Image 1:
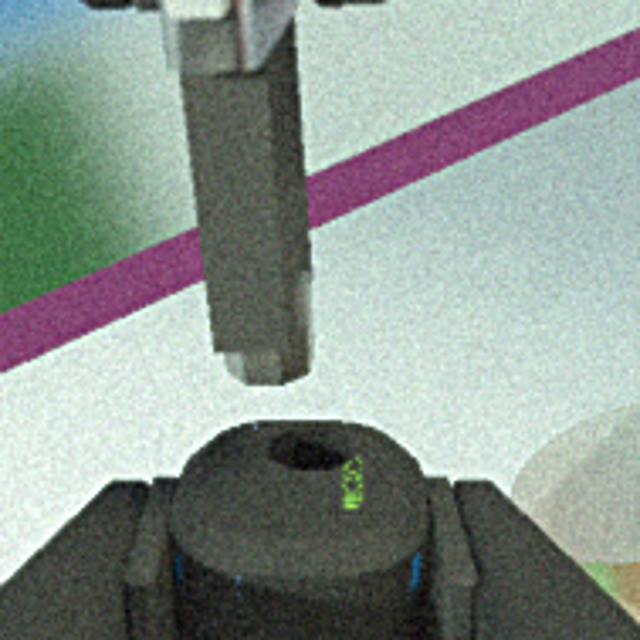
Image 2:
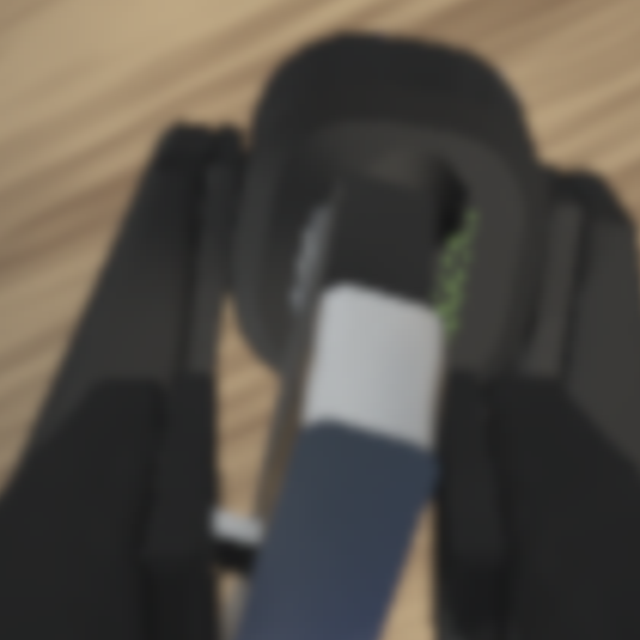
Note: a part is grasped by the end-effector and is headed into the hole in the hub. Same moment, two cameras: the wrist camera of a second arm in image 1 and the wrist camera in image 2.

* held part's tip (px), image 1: (271, 365)
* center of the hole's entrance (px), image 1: (310, 448)
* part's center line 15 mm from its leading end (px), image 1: (255, 203)
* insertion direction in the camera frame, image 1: [-0.01, 0.94, 0.34]
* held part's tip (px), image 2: (363, 245)
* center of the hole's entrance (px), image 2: (410, 203)
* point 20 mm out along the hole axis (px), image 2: (425, 318)
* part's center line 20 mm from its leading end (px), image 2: (343, 394)
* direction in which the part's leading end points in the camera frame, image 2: [0.07, -0.29, 0.96]
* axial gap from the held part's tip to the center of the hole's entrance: 8 mm
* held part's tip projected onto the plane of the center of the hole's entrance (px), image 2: (360, 201)
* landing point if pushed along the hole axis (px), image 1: (272, 450)
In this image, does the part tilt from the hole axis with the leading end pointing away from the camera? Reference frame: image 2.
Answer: no
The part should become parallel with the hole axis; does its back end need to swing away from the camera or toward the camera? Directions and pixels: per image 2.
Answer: toward
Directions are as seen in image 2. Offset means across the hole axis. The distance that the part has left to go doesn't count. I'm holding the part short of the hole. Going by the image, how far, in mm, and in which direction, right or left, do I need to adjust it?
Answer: 3 mm, right
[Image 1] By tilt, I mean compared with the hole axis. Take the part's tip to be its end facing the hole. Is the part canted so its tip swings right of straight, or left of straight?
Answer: Right
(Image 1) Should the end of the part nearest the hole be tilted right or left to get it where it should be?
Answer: left
